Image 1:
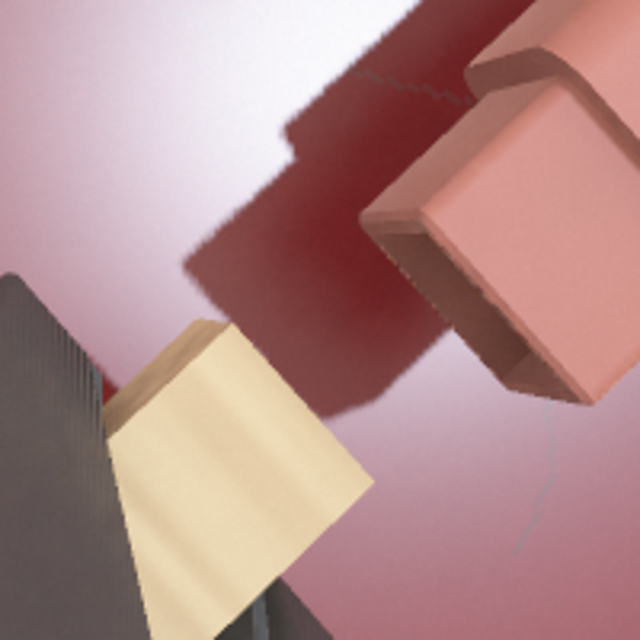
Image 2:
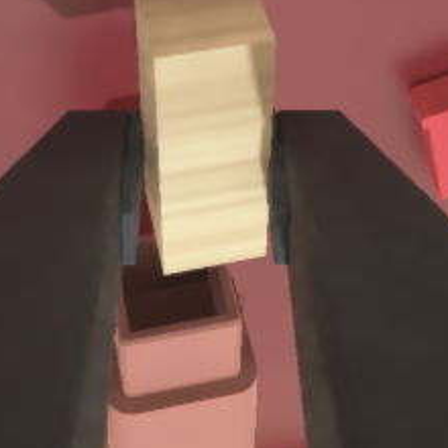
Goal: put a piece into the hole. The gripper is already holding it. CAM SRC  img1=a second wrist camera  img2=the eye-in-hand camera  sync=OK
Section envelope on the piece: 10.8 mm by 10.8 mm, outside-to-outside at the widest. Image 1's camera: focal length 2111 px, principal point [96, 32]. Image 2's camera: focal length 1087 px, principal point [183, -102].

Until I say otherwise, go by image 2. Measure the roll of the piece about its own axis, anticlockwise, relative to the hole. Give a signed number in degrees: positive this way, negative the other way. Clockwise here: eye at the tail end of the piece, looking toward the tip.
0
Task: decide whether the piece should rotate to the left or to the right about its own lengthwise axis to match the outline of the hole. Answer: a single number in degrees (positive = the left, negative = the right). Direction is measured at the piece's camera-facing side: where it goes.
0
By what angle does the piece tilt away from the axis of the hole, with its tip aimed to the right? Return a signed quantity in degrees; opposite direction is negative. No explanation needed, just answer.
0
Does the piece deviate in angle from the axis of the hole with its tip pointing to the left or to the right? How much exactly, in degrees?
0 degrees
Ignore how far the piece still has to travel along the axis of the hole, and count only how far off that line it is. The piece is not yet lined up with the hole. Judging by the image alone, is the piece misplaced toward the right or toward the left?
Toward the right
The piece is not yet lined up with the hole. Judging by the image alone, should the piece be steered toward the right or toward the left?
Toward the left
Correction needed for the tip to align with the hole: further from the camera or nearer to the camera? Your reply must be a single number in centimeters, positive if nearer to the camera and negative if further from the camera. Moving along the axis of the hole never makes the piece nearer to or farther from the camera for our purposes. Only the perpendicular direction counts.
0.0
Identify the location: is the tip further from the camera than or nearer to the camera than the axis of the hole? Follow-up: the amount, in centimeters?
0.0 cm
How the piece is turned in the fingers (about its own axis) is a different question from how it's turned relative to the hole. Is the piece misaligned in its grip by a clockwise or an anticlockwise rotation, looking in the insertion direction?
Anticlockwise
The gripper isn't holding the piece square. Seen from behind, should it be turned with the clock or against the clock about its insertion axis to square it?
It should be turned with the clock.
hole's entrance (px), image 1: [465, 309]
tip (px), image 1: [281, 396]
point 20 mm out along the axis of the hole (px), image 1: [200, 564]
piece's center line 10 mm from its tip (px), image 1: [144, 526]
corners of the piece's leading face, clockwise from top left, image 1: [197, 318], [232, 323], [375, 482], [326, 462]
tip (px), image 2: [204, 222]
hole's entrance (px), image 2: [170, 279]
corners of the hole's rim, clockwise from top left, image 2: [114, 247], [207, 231], [229, 313], [129, 332]
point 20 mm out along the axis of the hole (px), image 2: [165, 164]
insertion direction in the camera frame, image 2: [0.02, 0.80, 0.59]
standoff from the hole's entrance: 1.1 cm
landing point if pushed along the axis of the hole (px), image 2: [204, 282]
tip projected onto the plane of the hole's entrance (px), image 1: [426, 258]
